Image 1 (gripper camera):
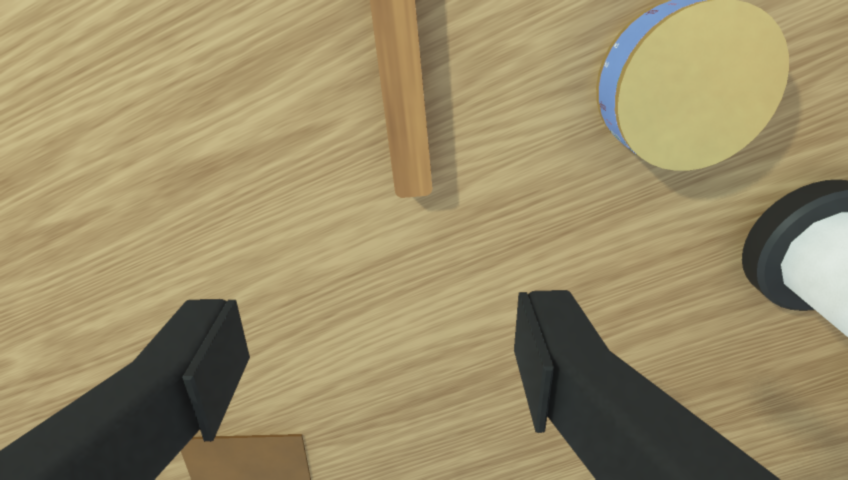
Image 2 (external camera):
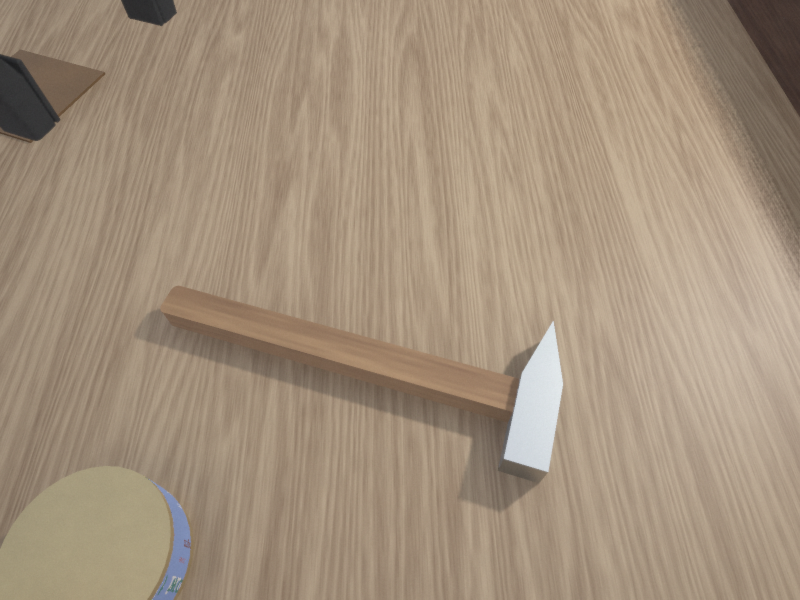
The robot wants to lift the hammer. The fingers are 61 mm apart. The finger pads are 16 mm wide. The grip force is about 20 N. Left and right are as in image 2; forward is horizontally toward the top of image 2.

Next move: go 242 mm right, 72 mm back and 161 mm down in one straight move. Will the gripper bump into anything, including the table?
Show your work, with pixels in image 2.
Path of the gripper's tip: [97, 65] to [628, 398]
Height above the table: 202 mm to 41 mm
Nothing is in the way.
Answer: No
